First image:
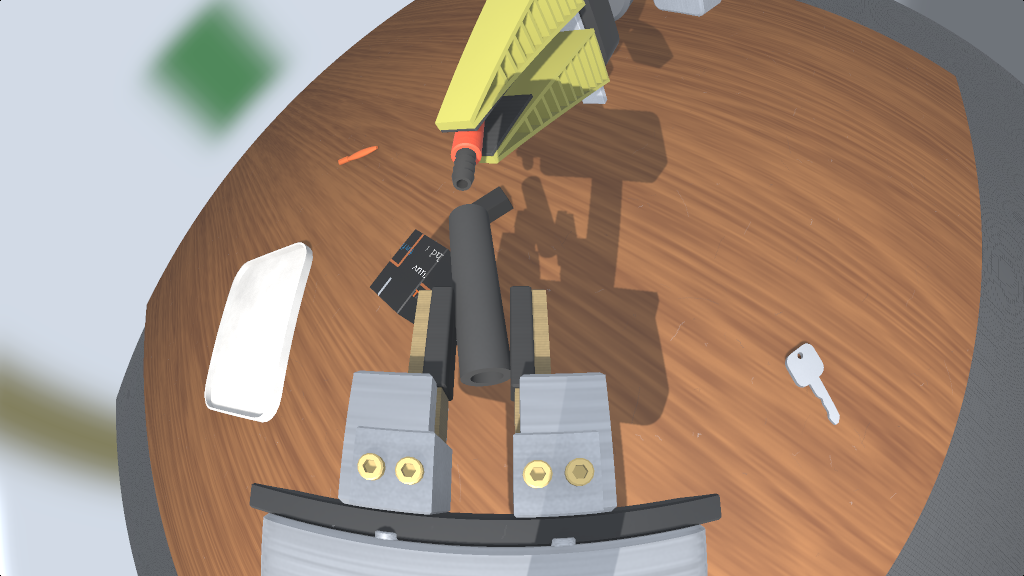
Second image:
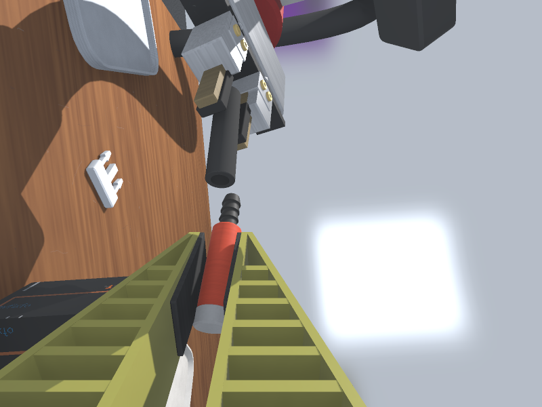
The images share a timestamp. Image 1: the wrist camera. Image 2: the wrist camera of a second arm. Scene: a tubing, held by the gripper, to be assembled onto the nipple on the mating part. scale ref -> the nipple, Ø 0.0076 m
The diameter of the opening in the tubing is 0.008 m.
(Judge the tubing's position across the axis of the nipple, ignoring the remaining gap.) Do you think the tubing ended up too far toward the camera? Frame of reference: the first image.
No
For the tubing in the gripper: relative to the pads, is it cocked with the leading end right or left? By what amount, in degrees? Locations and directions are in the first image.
Left, 8°
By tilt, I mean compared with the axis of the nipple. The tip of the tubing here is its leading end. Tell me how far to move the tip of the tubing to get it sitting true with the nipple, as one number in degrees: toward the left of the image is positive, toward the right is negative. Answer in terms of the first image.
-8°
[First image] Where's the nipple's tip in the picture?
[462, 184]
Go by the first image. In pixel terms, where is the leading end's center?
[468, 217]
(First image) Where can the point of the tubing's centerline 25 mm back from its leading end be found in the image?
[475, 282]
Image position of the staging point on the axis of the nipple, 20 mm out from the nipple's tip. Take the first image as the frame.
[456, 229]
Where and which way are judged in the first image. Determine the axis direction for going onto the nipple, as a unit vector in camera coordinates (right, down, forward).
[-0.01, -0.84, 0.55]
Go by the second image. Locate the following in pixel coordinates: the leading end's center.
[220, 180]
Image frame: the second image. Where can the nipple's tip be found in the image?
[232, 197]
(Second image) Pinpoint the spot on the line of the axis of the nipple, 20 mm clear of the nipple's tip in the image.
[238, 163]
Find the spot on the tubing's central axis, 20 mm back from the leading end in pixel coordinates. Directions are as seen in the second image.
[223, 144]
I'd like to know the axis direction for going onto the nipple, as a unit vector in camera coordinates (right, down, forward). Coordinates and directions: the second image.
[-0.06, 0.78, -0.62]
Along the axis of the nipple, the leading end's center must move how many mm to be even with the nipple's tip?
9 mm
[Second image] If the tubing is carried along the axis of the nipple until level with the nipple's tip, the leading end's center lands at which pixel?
[216, 197]
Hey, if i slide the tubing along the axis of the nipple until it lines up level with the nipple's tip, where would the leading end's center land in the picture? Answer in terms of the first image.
[470, 197]
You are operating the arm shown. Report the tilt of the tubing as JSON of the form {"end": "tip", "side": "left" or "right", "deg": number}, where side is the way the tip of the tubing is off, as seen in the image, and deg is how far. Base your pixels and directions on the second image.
{"end": "tip", "side": "right", "deg": 5}
